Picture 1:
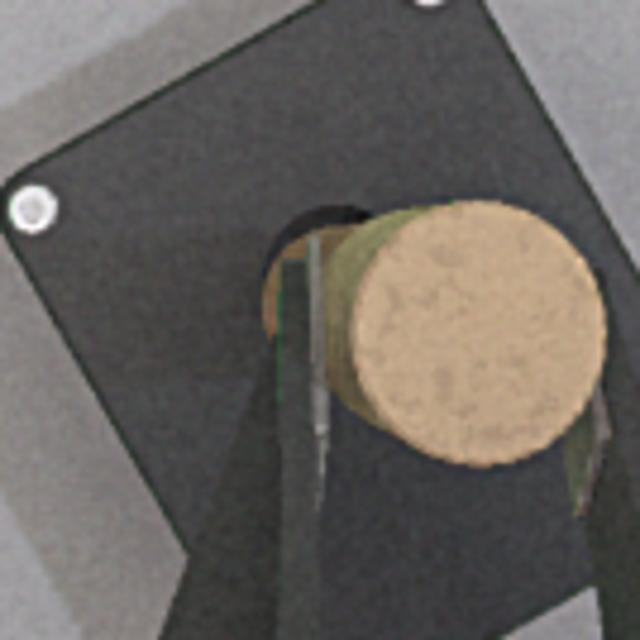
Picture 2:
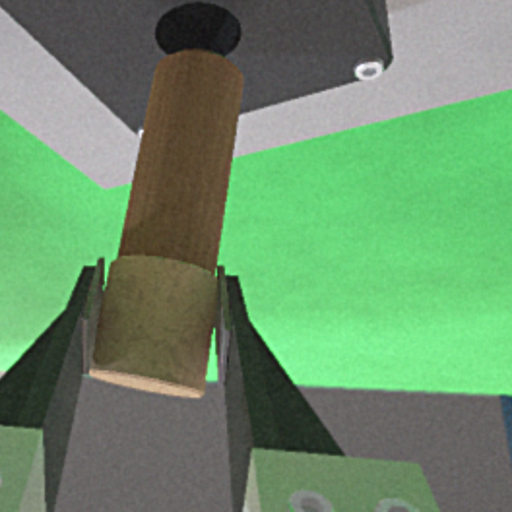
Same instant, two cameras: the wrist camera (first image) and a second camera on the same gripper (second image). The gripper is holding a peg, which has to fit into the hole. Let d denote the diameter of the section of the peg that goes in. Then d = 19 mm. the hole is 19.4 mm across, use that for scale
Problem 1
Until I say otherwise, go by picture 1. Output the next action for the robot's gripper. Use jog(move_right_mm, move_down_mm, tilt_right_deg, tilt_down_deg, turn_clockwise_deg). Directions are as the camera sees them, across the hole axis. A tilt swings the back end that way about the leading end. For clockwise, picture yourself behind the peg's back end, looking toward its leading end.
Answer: jog(0.8, -1.8, -6, 6, 0)
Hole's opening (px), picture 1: (336, 278)
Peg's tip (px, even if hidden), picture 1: (336, 304)
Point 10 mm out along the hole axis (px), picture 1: (342, 288)
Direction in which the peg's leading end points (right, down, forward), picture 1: [-0.12, 0.10, 0.99]
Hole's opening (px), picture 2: (197, 34)
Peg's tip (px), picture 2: (200, 70)
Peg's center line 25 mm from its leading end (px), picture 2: (181, 176)
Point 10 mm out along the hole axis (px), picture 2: (196, 69)
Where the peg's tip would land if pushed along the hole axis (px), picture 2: (201, 29)
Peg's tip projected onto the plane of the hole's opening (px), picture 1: (330, 292)
